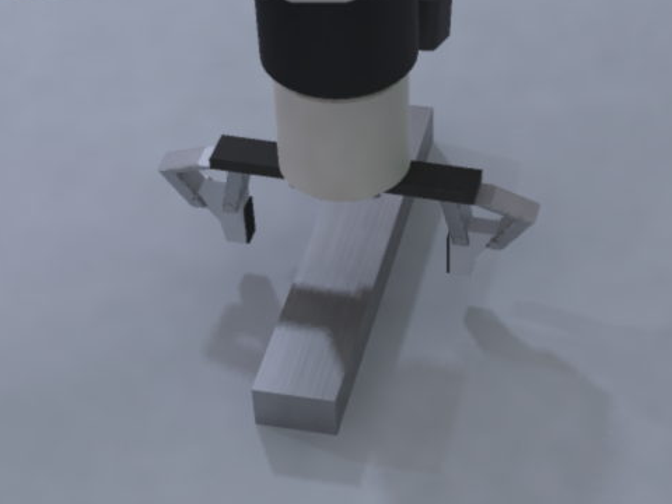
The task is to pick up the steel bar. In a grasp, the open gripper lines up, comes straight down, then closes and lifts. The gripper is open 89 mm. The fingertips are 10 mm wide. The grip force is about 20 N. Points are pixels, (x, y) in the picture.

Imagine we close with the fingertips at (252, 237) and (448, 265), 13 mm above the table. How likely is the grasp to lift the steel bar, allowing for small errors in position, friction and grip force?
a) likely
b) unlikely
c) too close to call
a
